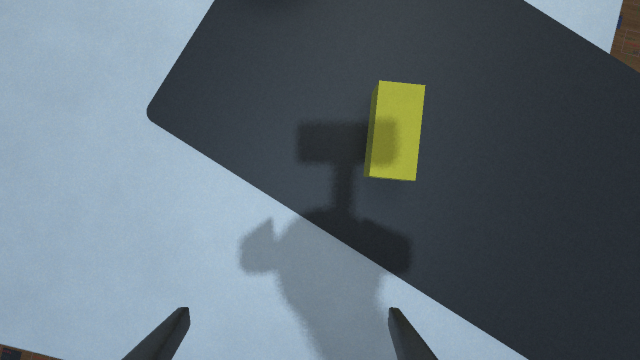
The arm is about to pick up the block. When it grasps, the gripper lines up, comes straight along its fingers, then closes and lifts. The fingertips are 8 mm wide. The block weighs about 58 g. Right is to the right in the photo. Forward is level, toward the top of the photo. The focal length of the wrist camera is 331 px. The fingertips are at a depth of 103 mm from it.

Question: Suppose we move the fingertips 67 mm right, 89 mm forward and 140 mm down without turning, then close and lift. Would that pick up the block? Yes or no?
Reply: Yes
